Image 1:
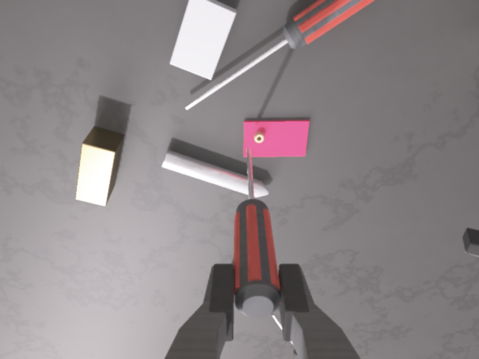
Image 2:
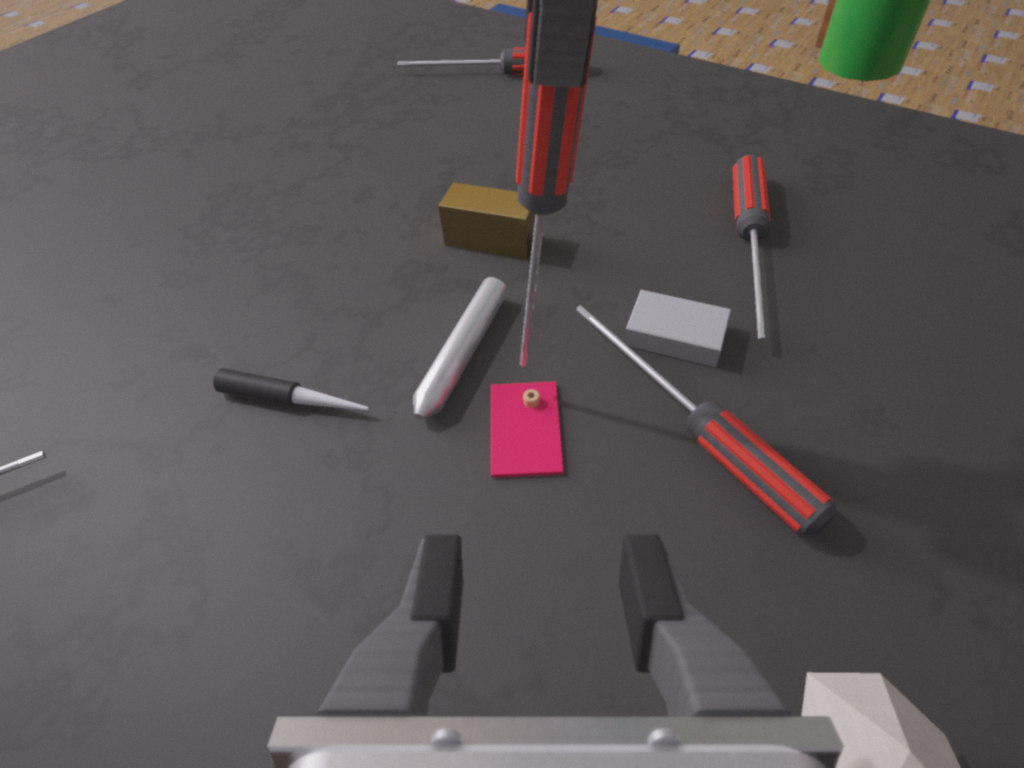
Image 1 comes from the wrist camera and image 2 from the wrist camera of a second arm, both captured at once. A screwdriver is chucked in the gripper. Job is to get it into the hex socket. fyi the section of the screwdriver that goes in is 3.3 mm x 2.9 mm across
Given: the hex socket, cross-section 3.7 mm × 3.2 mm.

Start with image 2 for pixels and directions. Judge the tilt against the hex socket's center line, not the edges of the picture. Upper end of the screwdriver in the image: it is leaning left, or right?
right
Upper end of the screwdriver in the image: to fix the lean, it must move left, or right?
left
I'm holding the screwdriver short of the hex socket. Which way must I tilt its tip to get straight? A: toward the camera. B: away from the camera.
B
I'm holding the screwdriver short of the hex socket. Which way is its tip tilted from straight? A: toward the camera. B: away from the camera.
A
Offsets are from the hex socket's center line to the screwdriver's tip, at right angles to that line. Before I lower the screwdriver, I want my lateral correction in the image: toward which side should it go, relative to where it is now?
The right.
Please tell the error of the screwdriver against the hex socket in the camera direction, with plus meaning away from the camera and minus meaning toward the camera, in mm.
+8.8 mm
